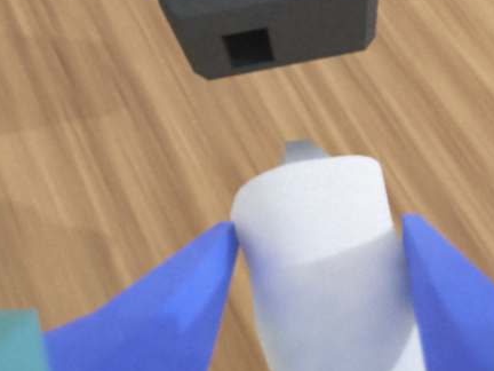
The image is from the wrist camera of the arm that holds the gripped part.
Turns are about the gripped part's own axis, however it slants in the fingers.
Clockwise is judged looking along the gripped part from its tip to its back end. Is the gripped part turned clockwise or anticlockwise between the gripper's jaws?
Anticlockwise
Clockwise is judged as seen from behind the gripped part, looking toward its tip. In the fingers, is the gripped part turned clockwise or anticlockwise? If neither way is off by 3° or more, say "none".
Clockwise
